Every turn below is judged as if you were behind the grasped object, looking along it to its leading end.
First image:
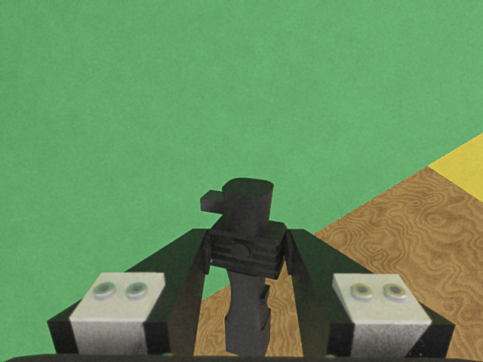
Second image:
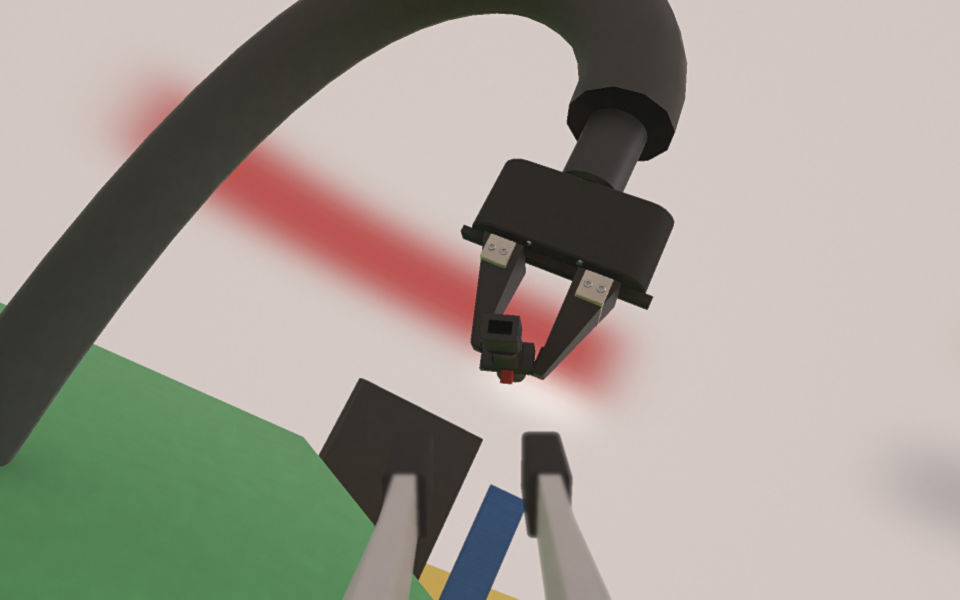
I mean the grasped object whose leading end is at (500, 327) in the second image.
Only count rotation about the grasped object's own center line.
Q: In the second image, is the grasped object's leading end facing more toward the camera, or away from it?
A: Toward
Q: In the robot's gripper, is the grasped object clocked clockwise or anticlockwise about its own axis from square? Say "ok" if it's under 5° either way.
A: Clockwise
